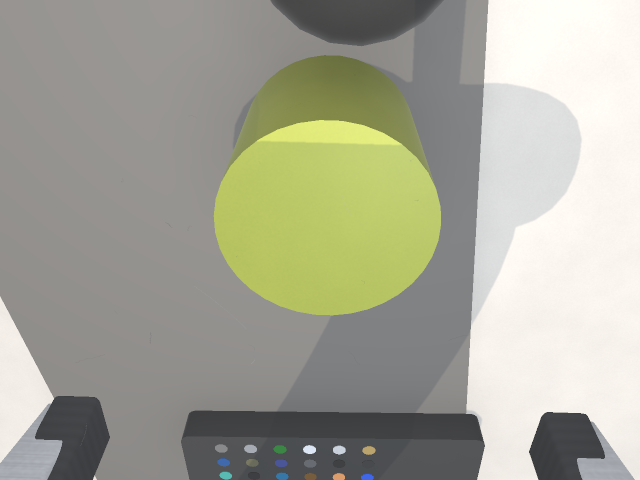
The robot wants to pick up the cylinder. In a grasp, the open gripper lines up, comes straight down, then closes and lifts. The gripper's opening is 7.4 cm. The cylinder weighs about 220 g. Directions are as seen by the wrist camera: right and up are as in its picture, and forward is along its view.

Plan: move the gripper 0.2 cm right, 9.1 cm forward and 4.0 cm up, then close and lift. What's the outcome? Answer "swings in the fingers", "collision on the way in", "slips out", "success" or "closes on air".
success

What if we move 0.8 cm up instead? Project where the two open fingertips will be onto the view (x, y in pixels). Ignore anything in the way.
(106, 372) and (534, 386)

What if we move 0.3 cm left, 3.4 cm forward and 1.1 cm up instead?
(147, 325) and (463, 335)
